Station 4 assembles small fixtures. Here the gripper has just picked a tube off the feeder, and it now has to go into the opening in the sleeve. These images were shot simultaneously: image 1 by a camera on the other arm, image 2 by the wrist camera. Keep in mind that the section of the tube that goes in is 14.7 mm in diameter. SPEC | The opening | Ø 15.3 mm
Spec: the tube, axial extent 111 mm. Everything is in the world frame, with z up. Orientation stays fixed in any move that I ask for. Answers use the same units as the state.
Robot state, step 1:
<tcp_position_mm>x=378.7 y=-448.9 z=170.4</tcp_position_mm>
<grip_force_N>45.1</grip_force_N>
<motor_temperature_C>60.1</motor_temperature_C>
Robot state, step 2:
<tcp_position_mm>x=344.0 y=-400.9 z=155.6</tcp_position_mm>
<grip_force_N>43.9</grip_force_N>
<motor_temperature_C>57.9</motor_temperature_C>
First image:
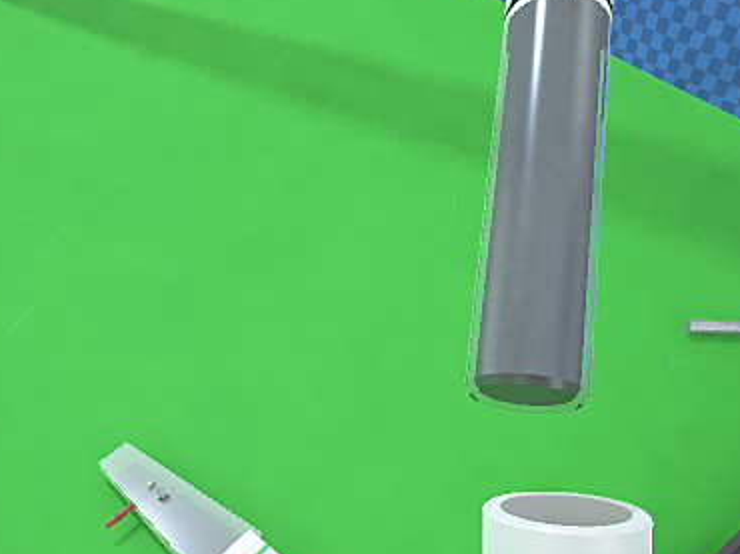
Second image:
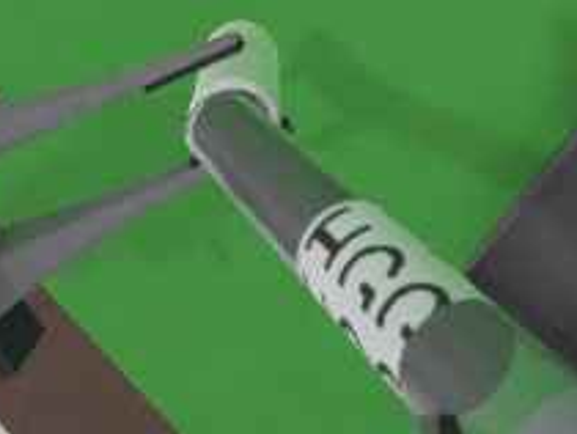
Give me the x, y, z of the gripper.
x=344.0 y=-400.9 z=155.6

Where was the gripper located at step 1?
x=378.7 y=-448.9 z=170.4
